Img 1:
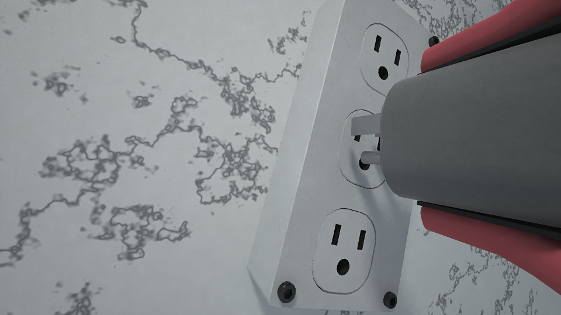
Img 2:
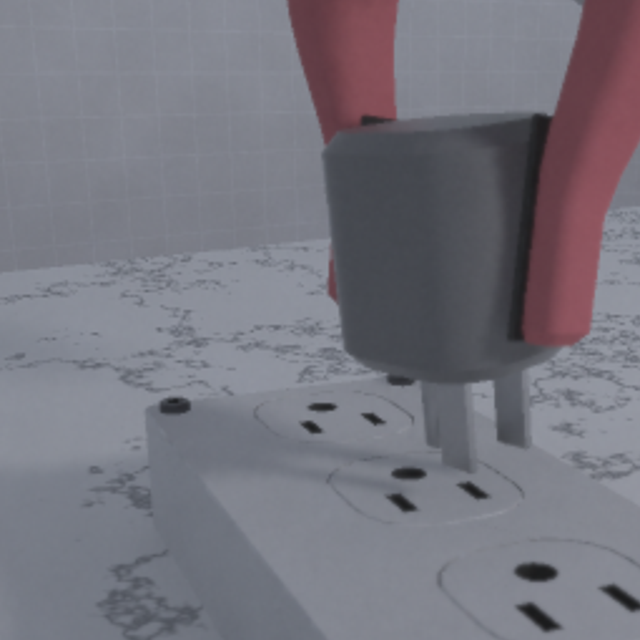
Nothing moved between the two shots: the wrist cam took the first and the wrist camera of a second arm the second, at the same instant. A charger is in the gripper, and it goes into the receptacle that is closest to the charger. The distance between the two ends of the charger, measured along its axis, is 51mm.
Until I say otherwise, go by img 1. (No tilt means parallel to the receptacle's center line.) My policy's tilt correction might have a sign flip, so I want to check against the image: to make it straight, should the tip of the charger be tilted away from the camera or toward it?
The tip should be tilted away from the camera.

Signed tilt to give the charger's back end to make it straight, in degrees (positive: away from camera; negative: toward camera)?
-4°

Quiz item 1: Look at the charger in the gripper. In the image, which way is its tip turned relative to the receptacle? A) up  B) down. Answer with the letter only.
A

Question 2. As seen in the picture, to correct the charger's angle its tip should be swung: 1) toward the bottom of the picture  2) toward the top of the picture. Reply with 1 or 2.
1

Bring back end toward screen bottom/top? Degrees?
Toward screen top, 4°

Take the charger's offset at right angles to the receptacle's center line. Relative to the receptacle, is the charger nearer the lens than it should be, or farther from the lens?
Nearer

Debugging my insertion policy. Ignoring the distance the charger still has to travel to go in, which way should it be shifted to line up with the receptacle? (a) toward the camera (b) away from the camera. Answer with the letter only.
b

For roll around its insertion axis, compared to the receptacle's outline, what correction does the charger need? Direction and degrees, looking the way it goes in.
Clockwise 18°

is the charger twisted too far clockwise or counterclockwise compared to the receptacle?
counterclockwise

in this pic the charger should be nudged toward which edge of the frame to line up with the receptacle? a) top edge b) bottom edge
b

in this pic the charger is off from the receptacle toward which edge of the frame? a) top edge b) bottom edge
a

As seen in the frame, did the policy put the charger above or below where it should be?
Above
